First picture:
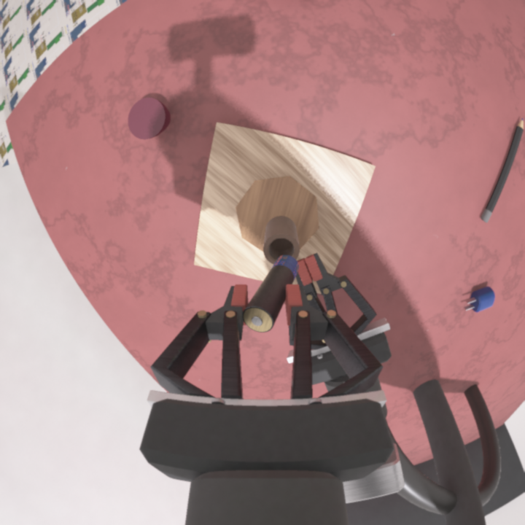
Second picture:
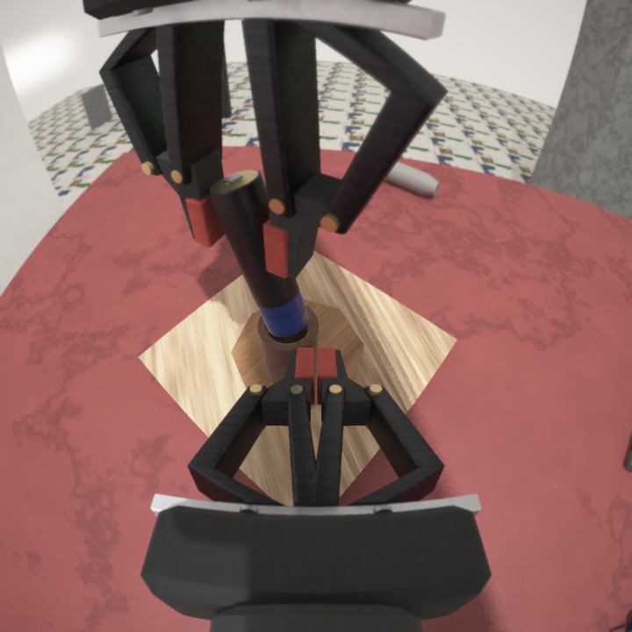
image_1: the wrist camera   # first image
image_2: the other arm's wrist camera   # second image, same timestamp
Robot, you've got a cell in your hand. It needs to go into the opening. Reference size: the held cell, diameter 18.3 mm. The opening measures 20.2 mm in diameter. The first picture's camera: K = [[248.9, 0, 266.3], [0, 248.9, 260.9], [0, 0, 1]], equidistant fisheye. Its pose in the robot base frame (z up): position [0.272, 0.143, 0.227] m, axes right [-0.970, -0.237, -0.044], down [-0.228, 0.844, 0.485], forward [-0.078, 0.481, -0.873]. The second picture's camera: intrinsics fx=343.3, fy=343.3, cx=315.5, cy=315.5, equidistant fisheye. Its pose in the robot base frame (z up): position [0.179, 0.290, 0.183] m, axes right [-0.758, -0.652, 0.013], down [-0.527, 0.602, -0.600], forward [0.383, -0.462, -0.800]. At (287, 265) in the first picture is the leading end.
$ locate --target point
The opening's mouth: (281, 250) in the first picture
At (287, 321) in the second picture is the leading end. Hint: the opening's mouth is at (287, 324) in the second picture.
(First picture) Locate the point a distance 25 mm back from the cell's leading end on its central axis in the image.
(278, 282)
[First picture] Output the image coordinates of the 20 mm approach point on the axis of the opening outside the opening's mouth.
(281, 263)
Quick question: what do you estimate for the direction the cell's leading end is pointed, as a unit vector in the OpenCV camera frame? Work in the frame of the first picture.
[0.31, -0.44, 0.84]
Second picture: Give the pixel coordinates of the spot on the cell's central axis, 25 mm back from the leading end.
(270, 276)
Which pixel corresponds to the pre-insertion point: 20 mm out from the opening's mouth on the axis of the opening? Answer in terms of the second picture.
(285, 296)
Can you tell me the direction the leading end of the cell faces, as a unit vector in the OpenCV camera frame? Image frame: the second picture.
[0.22, 0.70, 0.68]
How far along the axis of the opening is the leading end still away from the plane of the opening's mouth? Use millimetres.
12.8 mm
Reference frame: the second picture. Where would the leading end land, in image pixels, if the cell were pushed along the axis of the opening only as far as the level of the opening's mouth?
(289, 338)
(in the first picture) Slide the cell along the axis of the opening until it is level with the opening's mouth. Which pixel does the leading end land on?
(286, 257)
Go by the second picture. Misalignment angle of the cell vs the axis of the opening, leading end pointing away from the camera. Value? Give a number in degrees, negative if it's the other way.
-10
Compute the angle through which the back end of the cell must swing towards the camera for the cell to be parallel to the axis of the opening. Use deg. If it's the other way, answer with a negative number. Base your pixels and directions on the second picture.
10
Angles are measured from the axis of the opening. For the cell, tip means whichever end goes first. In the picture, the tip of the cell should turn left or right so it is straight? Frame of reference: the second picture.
left
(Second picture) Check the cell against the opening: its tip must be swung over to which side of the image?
Left
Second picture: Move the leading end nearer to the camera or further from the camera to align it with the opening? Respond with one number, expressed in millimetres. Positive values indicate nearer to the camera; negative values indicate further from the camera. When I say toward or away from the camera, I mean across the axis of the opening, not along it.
-7.7
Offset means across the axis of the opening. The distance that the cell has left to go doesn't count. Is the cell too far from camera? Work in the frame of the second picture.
No
